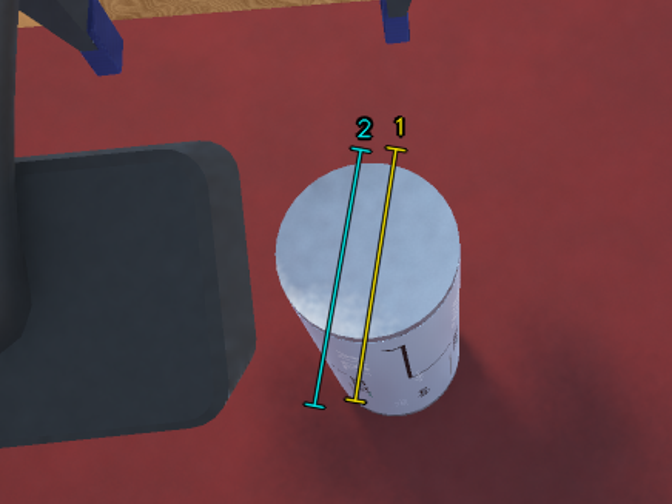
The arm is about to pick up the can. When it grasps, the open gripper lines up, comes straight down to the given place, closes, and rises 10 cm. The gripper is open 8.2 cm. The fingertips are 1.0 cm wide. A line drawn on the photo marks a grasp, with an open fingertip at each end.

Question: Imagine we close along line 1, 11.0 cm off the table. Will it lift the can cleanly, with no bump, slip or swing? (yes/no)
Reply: yes
